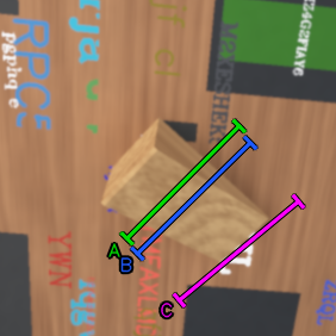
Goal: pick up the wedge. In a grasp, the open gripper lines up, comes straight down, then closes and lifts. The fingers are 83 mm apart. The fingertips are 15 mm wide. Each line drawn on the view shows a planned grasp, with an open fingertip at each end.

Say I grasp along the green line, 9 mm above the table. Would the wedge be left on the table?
No
